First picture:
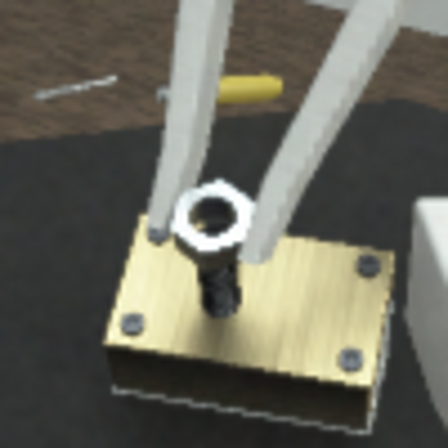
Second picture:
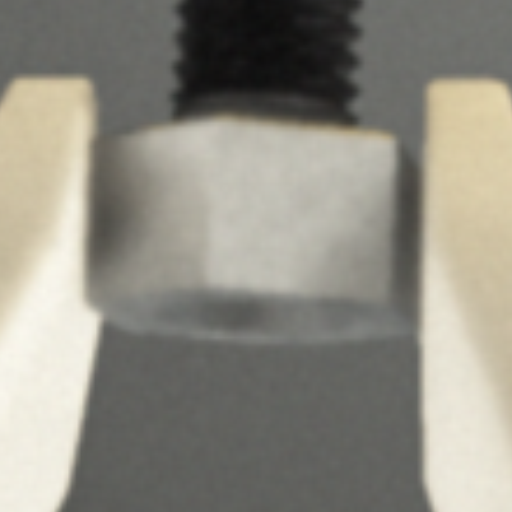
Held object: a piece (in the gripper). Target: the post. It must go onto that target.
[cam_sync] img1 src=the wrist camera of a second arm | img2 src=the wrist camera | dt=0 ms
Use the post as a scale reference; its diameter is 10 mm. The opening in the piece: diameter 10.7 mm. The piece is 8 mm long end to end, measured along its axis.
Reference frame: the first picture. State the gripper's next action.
It's lined up and straight, so guide it straight on.
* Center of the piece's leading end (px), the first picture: (215, 237)
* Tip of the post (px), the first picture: (215, 240)
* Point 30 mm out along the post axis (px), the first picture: (208, 162)
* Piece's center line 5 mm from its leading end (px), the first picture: (213, 224)
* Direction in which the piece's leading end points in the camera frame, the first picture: [0.02, 0.57, 0.82]
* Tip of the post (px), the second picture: (263, 127)
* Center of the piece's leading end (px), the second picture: (262, 155)
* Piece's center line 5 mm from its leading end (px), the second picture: (257, 250)
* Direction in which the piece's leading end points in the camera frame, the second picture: [0.03, -0.97, 0.25]
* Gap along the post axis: 1.5 mm
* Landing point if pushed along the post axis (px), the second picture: (263, 127)
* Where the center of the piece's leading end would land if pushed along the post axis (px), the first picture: (215, 240)
